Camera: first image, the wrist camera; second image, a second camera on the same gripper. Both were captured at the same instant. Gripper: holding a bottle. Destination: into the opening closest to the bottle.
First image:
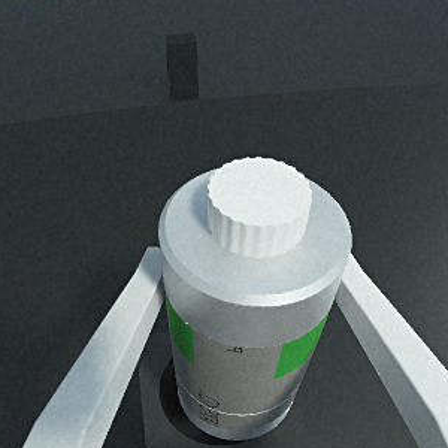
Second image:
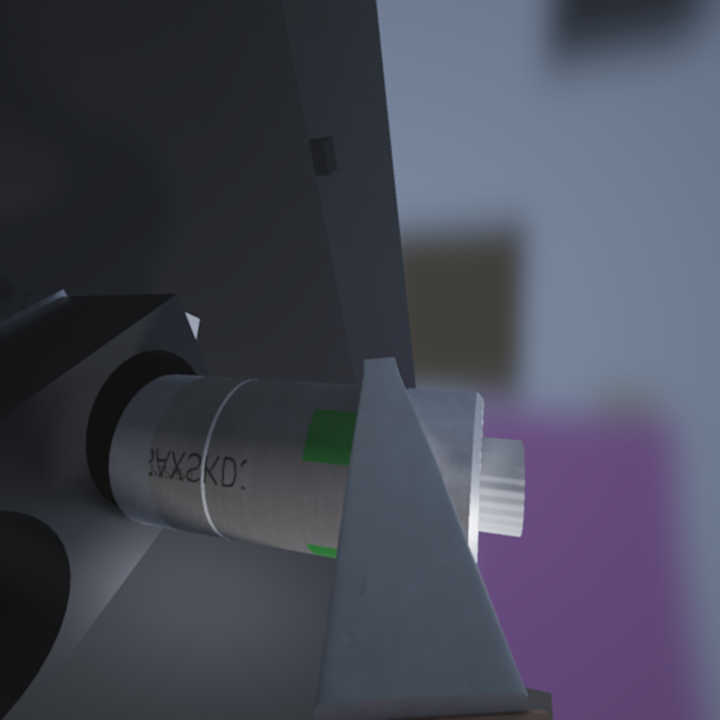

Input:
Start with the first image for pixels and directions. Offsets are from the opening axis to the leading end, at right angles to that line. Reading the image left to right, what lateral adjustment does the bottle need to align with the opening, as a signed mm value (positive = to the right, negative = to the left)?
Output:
-8 mm
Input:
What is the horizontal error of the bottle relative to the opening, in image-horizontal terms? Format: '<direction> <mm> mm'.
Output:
right 8 mm
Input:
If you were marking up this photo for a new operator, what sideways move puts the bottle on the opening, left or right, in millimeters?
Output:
Left, 8 mm
